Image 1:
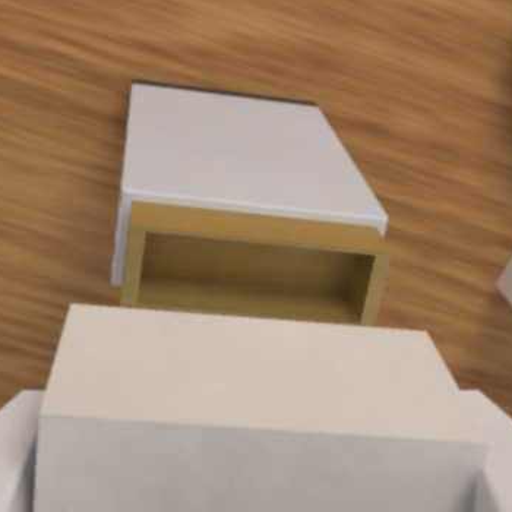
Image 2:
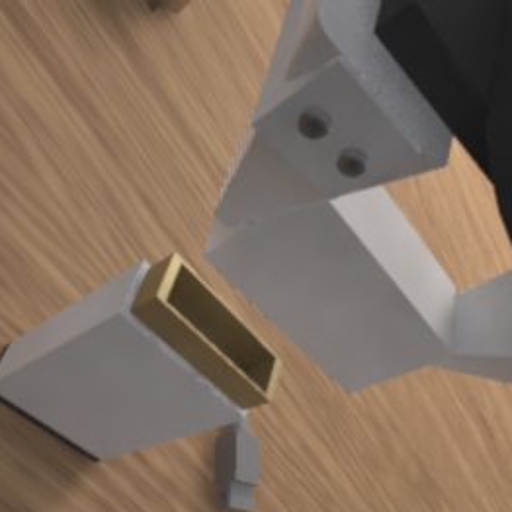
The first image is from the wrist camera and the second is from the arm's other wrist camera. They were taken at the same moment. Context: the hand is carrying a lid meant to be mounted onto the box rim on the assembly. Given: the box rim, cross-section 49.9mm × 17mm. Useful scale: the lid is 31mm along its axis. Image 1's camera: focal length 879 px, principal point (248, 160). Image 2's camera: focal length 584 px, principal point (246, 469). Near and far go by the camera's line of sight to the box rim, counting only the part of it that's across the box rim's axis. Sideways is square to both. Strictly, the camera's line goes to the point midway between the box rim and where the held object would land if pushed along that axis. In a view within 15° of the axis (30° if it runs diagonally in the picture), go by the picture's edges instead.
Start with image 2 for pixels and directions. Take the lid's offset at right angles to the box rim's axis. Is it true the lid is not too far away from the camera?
Yes

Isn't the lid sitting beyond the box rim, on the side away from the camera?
No

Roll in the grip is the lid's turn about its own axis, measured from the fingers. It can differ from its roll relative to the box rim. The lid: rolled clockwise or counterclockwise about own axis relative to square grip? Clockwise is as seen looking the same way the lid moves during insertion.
Clockwise

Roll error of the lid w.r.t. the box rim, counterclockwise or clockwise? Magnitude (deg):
2° counterclockwise

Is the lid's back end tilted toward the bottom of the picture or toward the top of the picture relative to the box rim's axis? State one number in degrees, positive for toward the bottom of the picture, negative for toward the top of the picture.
-3
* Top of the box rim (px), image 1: (256, 279)
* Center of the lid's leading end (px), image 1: (243, 383)
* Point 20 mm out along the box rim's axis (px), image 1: (269, 333)
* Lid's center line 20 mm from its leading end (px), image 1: (252, 458)
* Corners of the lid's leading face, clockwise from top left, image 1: (71, 303), (425, 330), (401, 456), (61, 435)
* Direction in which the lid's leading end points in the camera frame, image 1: [-0.07, -0.28, 0.96]
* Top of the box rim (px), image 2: (226, 331)
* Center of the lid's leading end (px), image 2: (289, 299)
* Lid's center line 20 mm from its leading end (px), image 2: (355, 264)
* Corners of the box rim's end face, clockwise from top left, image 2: (175, 252), (282, 360), (271, 402), (156, 296)
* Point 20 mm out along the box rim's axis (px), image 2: (278, 309)
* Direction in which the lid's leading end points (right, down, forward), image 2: [-0.72, 0.21, 0.66]
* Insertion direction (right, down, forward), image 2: [-0.74, 0.15, 0.66]
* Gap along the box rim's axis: 28.5 mm
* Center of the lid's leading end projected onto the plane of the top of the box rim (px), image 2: (211, 333)
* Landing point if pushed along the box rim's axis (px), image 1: (229, 298)

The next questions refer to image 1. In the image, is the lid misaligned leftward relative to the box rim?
Yes

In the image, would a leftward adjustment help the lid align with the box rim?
No

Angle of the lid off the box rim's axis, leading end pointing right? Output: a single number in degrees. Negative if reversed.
1
